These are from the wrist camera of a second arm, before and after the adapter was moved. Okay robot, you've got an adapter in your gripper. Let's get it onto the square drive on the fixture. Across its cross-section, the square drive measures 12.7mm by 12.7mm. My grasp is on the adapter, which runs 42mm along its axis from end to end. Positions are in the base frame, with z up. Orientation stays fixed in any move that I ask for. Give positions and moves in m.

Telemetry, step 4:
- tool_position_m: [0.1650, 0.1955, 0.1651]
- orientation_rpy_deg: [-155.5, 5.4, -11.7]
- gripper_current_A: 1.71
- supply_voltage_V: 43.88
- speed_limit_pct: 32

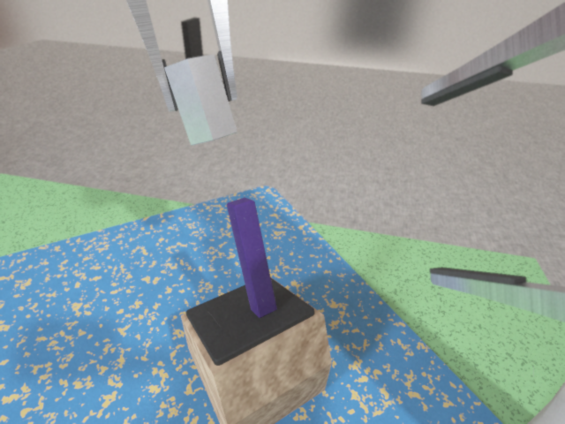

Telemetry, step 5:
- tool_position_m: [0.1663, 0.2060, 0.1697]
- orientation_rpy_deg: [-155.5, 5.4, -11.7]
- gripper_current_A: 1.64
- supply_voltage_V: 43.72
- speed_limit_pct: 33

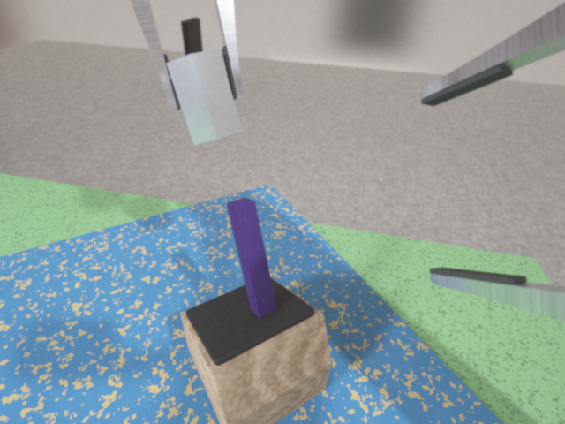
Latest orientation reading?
[-155.5, 5.4, -11.7]

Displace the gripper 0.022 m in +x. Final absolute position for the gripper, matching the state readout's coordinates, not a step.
[0.1883, 0.2060, 0.1697]
